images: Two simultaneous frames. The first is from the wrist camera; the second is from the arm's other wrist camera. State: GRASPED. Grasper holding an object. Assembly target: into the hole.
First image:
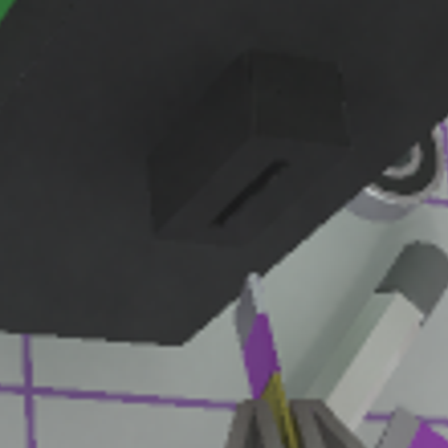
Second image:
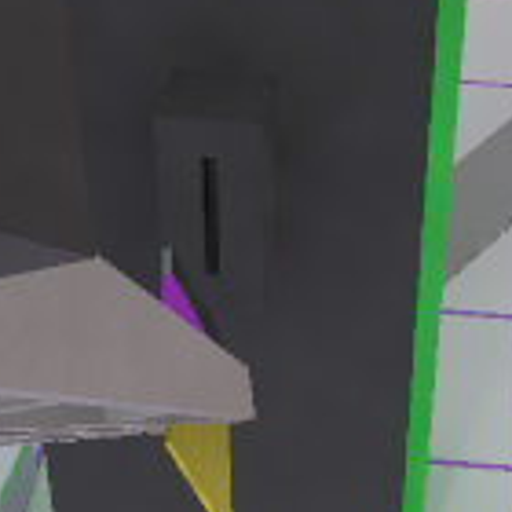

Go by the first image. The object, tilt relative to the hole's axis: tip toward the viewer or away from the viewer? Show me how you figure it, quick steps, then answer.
If it were straight, the object would be seen about 68° from end-on
It's seen about 75° from end-on
Its tail end leans 75 - 68 = 7° away from the viewer, so its tip points toward the viewer
Answer: toward
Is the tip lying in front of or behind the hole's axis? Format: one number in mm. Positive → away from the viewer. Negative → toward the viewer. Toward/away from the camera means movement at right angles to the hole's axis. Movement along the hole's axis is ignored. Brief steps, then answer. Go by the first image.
The first image: tip at (244, 295), hole at (248, 195)
The second image: tip at (196, 299), hole at (210, 219)
Let g be the gap along the axis, d the offset away from the first image's camera, and s the offset to the right in the first image
s ≈ -1.5 mm
In the first image it looks 10.0 mm out along the axis: 0.91 g + 0.42 d = 10.0
In the second image it looks 0.6 mm across the axis (right is positive): 0.67 d + 0.74 s = 0.6
Solving: g = 9.8 mm, d = 2.6 mm
Answer: 2.6
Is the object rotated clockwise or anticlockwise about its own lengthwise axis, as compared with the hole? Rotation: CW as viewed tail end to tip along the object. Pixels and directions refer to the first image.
anticlockwise
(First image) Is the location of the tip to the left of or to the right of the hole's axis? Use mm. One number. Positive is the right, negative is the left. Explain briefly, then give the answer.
Tip at (244, 295), hole at (248, 195)
Gap along the axis ≈ 9.8 mm
Pushed straight in, it lands at (235, 207)
Its miss has a component of 14.4 px to the left
Scale that way ≈ 9.82 px/mm
Offset = 14.4 / 9.82 = 1.5 mm
Answer: -1.5
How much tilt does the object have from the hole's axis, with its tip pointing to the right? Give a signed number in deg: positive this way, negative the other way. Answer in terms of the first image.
-7
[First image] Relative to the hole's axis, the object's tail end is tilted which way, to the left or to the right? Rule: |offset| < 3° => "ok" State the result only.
right
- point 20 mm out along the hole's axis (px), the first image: (269, 380)
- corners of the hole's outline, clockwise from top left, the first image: (210, 224), (275, 161), (289, 163), (223, 226)
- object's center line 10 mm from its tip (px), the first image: (267, 390)
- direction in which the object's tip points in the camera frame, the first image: [-0.20, -0.93, 0.30]
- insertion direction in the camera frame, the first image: [-0.06, -0.91, 0.41]
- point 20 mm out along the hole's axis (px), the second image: (179, 340)
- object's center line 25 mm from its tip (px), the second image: (199, 477)
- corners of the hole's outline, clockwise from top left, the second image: (201, 158), (215, 160), (219, 277), (206, 275)
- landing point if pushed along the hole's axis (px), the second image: (210, 241)
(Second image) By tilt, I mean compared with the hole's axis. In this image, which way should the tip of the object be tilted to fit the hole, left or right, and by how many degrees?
Right, 10 degrees
